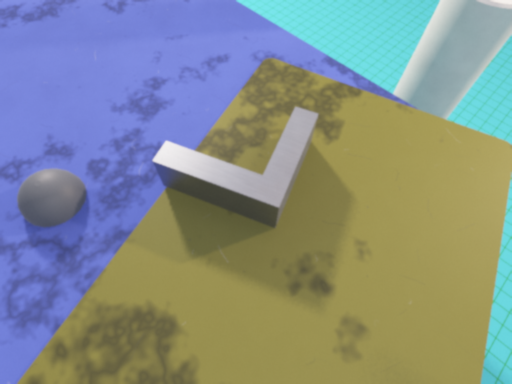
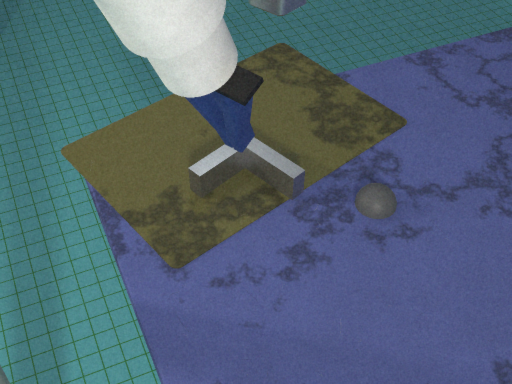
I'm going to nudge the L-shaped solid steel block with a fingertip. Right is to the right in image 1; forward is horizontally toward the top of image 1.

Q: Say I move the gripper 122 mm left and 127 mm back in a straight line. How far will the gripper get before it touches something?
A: All the way
